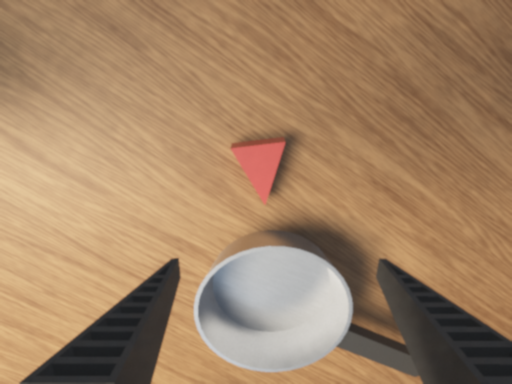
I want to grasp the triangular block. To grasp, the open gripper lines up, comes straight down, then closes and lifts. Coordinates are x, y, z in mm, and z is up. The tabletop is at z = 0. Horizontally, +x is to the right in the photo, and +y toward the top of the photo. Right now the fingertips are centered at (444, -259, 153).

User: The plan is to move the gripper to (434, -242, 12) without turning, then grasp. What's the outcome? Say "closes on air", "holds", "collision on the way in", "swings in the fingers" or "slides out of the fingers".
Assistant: holds

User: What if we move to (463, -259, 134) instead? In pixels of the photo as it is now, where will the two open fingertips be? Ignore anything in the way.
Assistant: (225, 245) and (402, 246)

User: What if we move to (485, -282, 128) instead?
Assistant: (267, 275) and (430, 275)
